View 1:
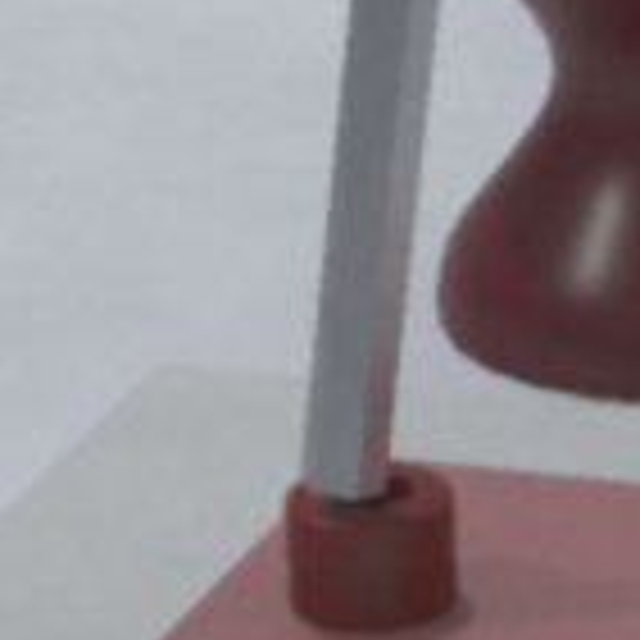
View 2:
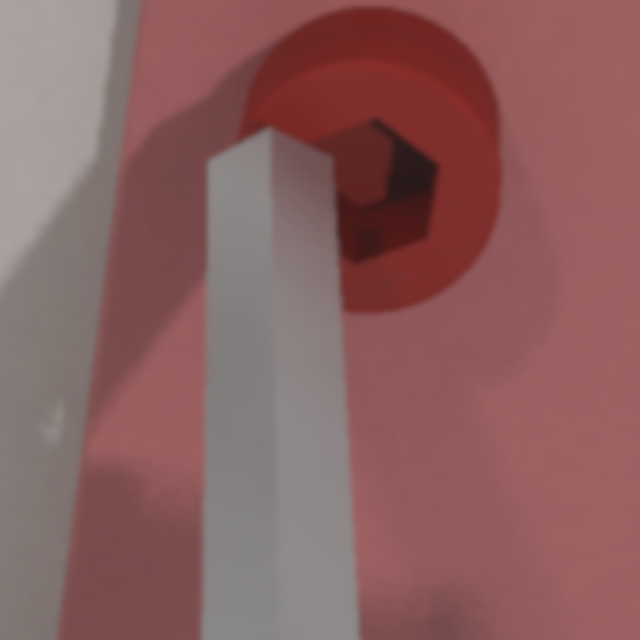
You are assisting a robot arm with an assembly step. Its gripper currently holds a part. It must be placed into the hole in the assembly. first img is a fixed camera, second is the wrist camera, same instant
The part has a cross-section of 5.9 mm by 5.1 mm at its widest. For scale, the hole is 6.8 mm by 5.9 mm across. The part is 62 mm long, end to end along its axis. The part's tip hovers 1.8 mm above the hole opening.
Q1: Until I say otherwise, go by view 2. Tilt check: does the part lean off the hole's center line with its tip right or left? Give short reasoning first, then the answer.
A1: Tip at (271, 186)
30 mm back along its center line: (279, 600)
If it were straight, that would be at (215, 498)
The difference has a component of 78.3 px right
At about 29.74 px/mm, that's 78.3 / 29.74 = 2.6 mm
Its back end leans asin(2.6 / 30) = 5° that way, so its tip points left
So: left
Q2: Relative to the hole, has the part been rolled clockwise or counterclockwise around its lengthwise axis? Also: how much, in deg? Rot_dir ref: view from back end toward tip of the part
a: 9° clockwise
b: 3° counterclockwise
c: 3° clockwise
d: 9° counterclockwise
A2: d
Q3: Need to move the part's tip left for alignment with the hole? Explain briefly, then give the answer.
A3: Tip at (271, 186), hole at (365, 191)
Gap along the axis ≈ 1.8 mm
Pushed straight in, it lands at (273, 171)
Its miss has a component of 93.5 px left
Scale that way ≈ 23.69 px/mm
Offset = 93.5 / 23.69 = 3.9 mm
So: no
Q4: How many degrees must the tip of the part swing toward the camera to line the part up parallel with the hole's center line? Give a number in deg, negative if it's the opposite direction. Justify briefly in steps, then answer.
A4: If it were straight, the part would be seen about 21° from end-on
It's seen about 28° from end-on
Its back end leans 28 - 21 = 7° away from the camera, so its tip points toward the camera
So: -7
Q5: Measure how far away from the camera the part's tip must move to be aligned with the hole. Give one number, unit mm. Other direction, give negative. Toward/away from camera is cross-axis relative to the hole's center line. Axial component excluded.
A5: 0.3
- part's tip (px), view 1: (342, 487)
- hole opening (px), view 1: (368, 491)
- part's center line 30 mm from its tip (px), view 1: (388, 61)
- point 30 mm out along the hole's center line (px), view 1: (349, 73)
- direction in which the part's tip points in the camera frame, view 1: [-0.03, 0.92, 0.38]
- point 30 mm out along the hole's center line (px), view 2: (333, 499)
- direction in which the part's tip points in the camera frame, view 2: [-0.07, -0.41, 0.91]
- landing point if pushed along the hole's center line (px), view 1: (343, 512)
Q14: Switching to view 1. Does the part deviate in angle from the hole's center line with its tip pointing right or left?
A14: left
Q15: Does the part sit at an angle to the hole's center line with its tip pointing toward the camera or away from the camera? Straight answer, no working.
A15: toward
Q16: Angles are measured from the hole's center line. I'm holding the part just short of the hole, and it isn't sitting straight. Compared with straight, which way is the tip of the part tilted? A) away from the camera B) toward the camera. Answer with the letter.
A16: B
